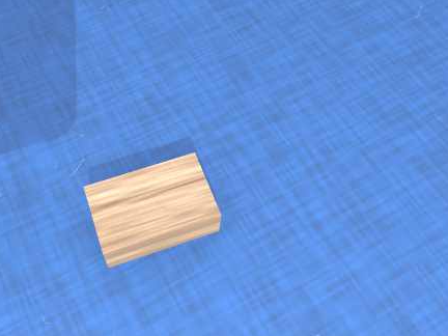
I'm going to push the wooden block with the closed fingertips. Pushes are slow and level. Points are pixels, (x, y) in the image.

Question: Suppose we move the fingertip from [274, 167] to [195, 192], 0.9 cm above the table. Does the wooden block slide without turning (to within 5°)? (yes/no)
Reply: yes
